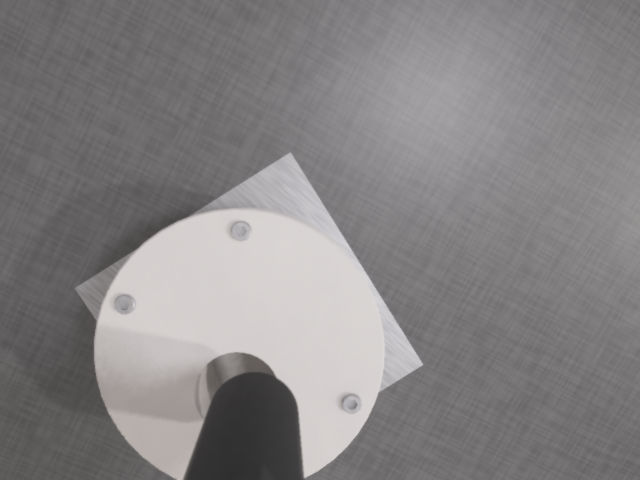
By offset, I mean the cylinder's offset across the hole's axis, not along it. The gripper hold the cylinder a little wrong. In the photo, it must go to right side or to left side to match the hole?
Left side
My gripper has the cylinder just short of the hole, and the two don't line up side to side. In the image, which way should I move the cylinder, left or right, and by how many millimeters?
Left, 7 mm
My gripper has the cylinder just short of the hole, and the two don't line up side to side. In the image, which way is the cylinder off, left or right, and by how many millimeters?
Right, 7 mm
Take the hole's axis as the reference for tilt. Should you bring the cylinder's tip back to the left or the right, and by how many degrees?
The right, 2°
